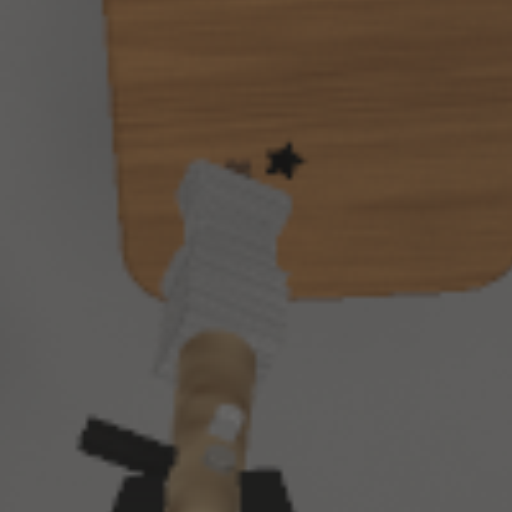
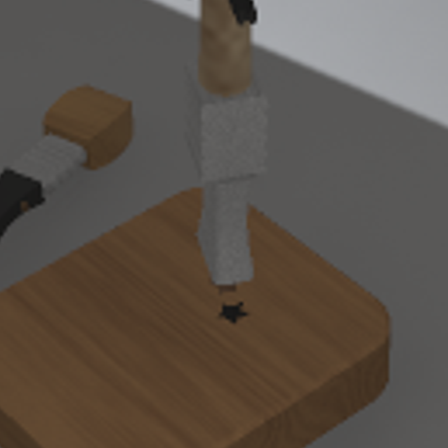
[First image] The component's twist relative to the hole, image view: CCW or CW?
CW
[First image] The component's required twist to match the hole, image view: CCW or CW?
CCW
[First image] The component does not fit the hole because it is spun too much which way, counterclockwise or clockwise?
clockwise
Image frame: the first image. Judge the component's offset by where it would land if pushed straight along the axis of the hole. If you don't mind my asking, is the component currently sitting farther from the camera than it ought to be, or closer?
closer
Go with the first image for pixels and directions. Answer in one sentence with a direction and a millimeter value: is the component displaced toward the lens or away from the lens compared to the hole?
It is displaced 5 mm toward the lens.
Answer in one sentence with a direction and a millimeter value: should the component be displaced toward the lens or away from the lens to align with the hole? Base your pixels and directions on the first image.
It should be displaced 5 mm away from the lens.
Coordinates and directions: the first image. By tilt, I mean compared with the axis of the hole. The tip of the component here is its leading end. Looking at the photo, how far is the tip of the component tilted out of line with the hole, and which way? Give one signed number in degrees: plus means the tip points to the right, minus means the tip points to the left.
3°
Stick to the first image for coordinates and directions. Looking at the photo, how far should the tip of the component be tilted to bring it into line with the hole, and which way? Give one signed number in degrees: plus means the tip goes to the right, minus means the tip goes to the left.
-3°
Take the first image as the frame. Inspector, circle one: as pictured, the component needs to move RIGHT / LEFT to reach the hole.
Right
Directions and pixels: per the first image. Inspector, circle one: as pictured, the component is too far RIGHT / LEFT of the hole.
Left
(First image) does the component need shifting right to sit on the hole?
yes
